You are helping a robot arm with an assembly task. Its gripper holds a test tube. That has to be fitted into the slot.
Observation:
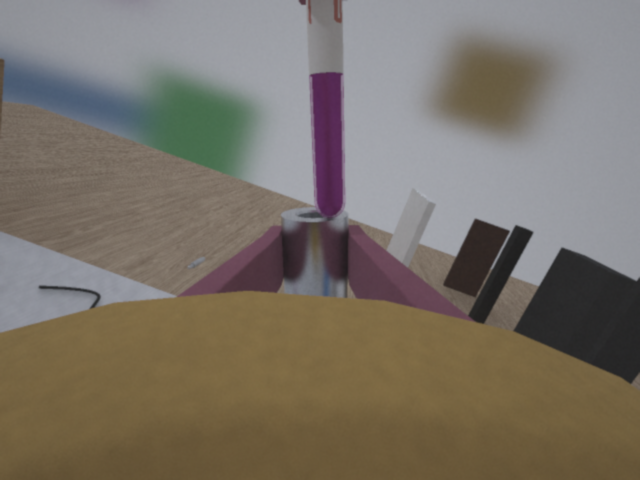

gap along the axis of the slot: 0.2 mm
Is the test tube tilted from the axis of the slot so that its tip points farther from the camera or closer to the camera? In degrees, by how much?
farther, 1°
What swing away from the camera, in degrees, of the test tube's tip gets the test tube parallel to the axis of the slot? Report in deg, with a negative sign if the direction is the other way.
-1
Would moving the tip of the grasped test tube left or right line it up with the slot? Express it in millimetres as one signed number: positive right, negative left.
-6.4
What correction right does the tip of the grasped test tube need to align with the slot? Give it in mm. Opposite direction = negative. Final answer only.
-6.4
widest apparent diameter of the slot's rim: 35 px
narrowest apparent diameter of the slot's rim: 7 px
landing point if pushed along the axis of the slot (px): (330, 217)
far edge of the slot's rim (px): (314, 210)
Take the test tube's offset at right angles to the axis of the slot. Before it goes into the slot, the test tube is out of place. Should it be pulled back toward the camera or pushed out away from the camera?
Pushed out
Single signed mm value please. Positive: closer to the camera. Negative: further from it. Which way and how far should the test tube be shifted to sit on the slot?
-7.9
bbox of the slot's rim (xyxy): [297, 210, 331, 217]
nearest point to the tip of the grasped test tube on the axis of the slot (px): (314, 213)
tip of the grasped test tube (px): (330, 217)
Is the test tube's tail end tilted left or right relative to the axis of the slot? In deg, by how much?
left, 1°
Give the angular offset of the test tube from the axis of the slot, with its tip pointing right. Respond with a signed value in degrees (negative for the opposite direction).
1
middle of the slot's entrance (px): (314, 213)
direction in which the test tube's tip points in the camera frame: [0.04, 0.95, 0.30]
